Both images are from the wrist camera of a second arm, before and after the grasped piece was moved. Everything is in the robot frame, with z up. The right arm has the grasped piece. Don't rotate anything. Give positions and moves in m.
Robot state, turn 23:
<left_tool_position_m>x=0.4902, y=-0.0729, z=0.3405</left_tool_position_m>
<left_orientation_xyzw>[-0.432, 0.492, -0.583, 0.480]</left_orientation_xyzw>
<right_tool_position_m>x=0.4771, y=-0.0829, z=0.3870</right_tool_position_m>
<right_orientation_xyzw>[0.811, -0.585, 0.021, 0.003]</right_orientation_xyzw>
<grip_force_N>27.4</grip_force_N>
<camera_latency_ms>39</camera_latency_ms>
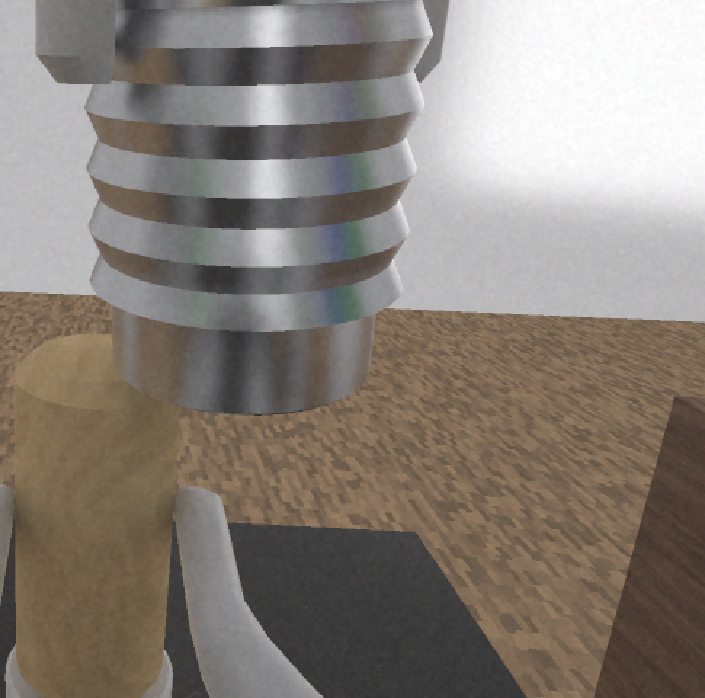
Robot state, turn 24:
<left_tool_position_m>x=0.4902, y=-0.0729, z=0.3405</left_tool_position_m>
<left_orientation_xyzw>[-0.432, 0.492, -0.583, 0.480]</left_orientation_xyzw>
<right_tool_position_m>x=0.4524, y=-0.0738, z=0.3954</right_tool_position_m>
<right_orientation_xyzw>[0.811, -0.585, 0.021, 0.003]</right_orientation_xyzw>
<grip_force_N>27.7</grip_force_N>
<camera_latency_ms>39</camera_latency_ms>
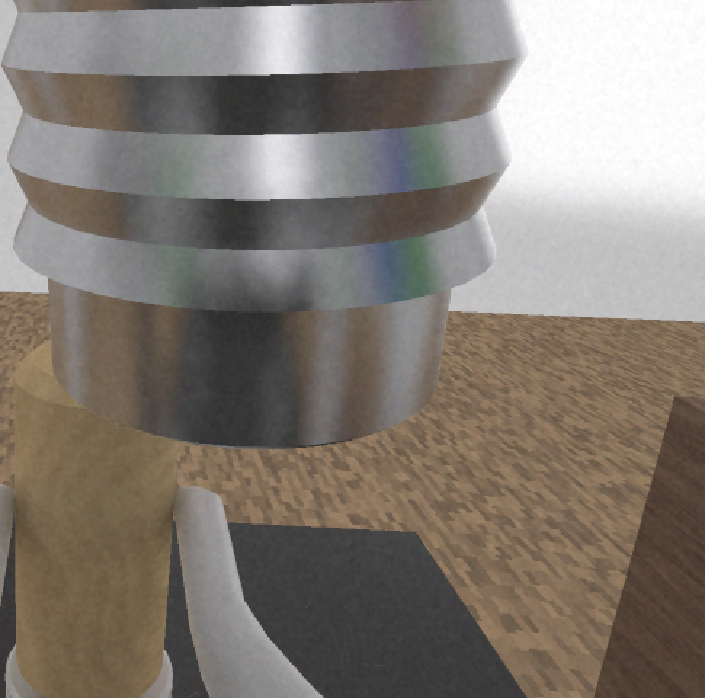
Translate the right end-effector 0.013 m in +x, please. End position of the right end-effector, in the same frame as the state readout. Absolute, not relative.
x=0.4654, y=-0.0738, z=0.3954
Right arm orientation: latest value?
[0.811, -0.585, 0.021, 0.003]
